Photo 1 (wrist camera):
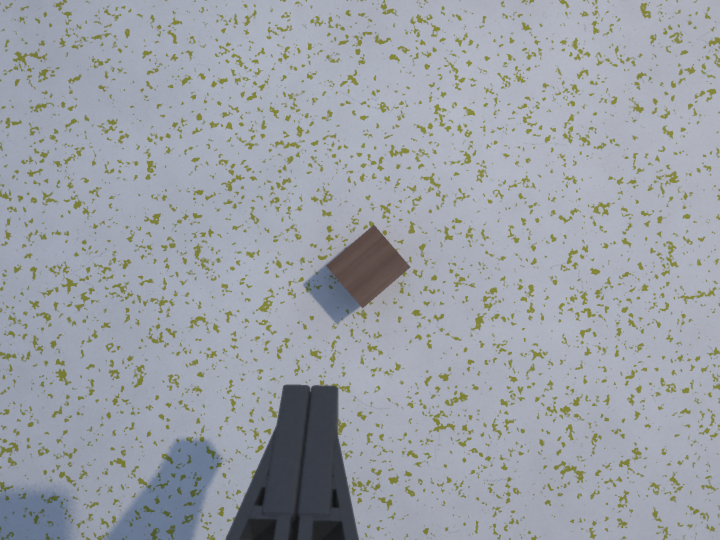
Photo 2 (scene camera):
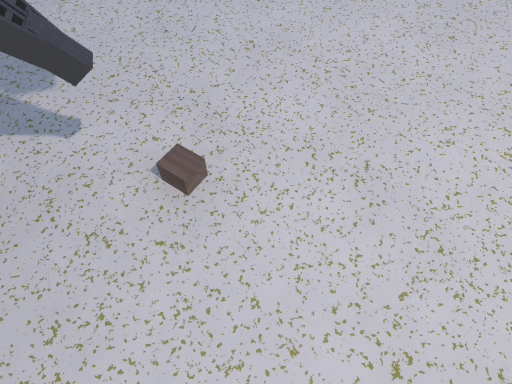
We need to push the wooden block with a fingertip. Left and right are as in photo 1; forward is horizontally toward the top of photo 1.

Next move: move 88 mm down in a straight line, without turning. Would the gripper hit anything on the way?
Yes
